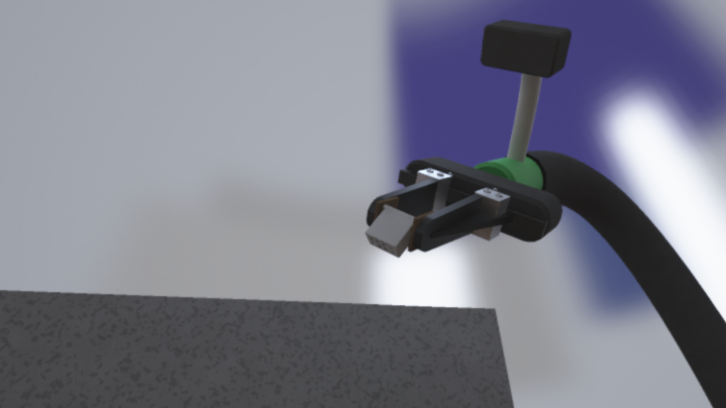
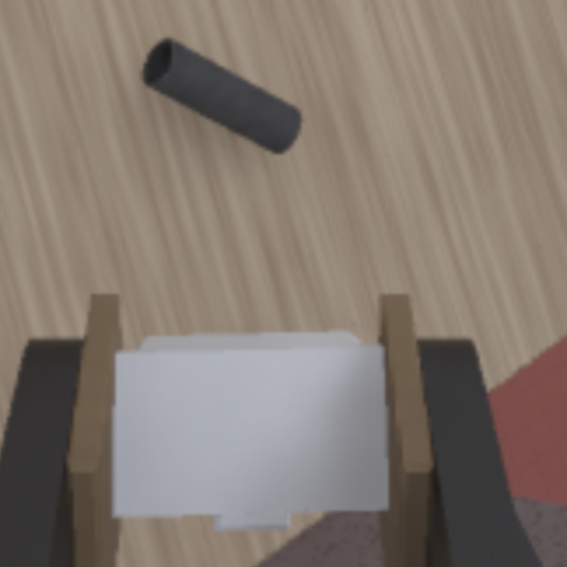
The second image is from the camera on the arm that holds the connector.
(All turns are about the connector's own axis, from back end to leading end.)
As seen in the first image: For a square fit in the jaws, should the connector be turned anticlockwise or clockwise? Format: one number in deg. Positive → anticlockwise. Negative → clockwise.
+1

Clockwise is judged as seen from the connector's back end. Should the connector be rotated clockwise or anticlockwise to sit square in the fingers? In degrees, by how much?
1 degree clockwise

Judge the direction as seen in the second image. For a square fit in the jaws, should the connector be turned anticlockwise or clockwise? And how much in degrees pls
1 degree clockwise
